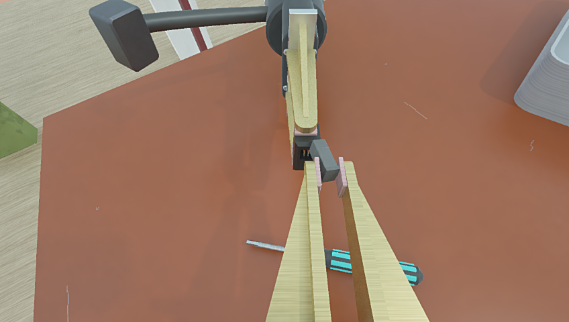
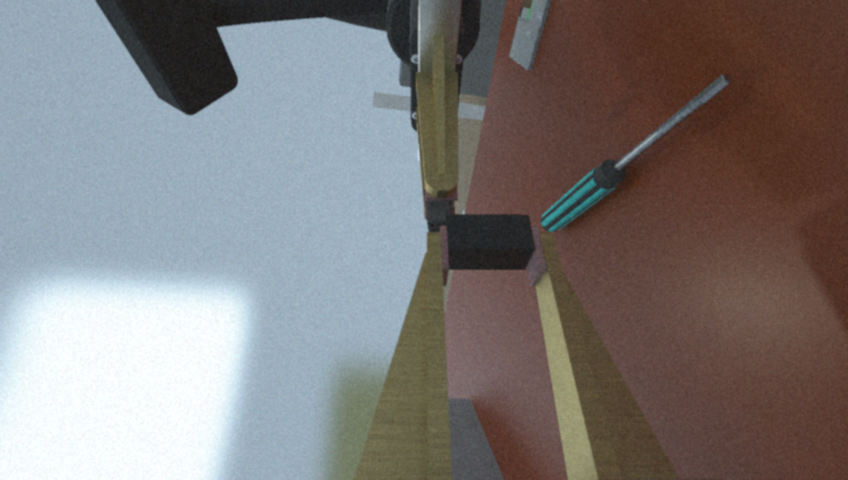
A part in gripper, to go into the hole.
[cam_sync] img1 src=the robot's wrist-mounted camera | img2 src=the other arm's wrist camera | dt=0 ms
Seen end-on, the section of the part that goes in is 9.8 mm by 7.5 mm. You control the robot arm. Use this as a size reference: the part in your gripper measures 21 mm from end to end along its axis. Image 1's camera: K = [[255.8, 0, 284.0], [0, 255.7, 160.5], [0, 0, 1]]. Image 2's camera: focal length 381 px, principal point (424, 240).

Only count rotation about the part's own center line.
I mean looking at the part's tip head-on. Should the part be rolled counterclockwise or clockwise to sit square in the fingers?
clockwise
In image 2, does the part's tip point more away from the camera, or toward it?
toward
